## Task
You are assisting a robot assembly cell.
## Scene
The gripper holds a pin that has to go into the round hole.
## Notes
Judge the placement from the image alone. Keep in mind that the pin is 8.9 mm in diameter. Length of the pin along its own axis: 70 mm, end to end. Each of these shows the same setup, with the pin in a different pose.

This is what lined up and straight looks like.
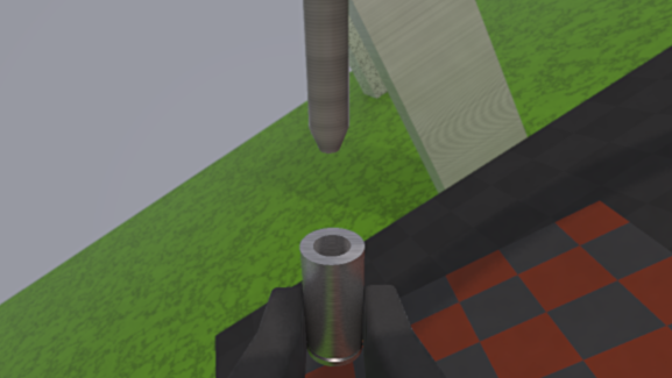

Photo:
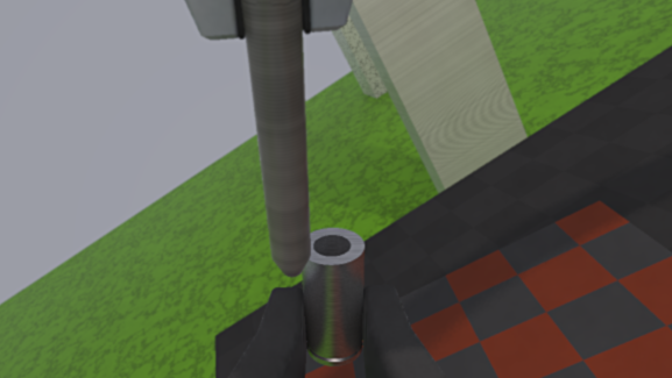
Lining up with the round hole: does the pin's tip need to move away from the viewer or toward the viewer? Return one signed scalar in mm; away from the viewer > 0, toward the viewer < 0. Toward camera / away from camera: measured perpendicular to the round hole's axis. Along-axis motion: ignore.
15

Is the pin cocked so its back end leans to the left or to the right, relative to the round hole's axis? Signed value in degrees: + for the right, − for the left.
1

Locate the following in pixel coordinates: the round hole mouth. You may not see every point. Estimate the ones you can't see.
[332, 245]

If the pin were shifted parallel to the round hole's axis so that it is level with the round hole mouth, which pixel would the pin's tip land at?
[293, 284]

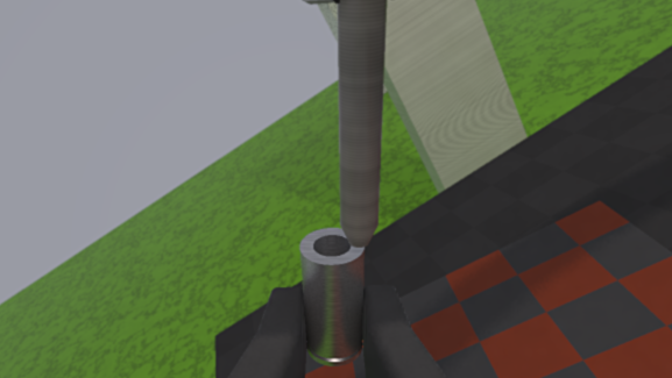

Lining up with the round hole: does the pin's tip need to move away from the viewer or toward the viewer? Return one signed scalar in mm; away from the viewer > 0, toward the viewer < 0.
7

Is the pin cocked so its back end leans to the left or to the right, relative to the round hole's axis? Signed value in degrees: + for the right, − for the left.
0

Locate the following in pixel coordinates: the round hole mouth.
[332, 245]

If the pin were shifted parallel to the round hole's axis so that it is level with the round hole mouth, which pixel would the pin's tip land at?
[358, 261]

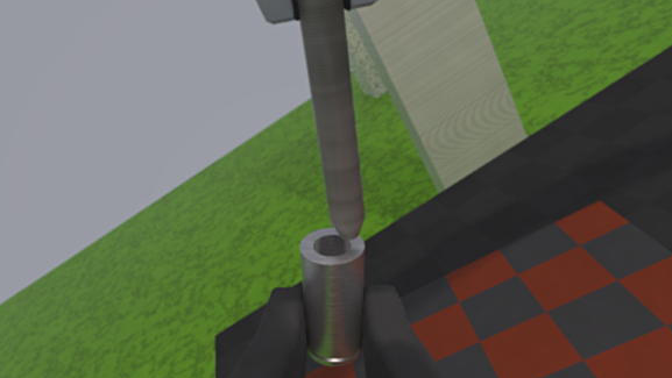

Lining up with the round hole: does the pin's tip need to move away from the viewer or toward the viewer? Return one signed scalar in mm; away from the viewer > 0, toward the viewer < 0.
-1

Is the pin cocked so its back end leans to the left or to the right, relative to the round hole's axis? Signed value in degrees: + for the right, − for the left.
-6

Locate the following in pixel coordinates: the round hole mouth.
[332, 245]

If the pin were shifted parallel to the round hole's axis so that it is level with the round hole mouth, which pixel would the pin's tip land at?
[349, 243]
